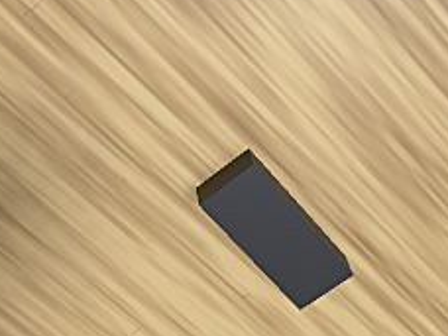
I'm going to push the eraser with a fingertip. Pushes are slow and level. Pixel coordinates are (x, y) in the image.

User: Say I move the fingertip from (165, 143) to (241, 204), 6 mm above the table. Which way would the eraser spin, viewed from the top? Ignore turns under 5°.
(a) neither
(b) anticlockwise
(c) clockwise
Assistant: a
